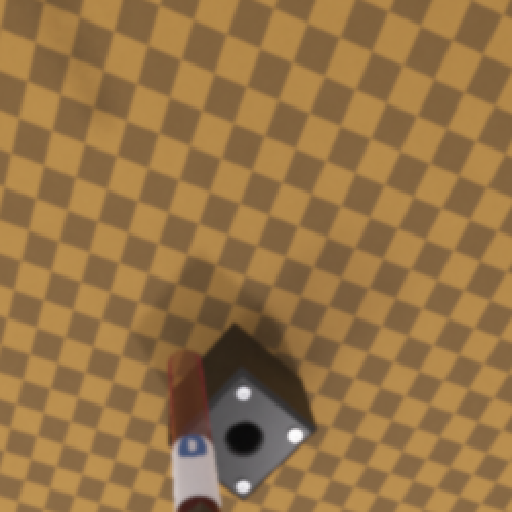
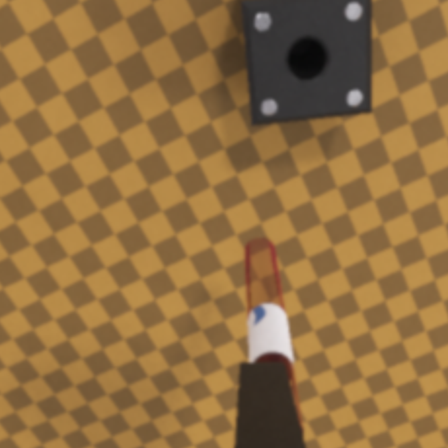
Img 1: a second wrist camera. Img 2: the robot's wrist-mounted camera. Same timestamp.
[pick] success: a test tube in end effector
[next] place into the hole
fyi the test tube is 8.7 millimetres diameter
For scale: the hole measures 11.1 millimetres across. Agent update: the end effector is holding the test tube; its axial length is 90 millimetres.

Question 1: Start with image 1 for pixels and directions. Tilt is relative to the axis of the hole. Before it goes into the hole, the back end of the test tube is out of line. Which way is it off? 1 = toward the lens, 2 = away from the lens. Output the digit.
2
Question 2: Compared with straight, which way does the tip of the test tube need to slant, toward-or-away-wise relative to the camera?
Away from the camera
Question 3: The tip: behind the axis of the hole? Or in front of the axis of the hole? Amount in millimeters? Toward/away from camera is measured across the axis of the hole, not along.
in front, 42 mm
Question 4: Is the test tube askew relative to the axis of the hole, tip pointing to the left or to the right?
left
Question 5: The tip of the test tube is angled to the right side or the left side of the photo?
It is angled to the left side.
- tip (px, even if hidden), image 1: [184, 363]
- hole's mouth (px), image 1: [244, 439]
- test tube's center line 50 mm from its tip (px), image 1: [194, 465]
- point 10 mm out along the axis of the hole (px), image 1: [246, 453]
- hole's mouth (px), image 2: [307, 60]
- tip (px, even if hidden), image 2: [259, 251]
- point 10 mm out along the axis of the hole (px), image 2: [310, 67]
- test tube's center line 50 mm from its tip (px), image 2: [268, 331]
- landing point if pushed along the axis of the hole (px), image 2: [256, 205]
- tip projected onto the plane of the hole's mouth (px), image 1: [184, 317]
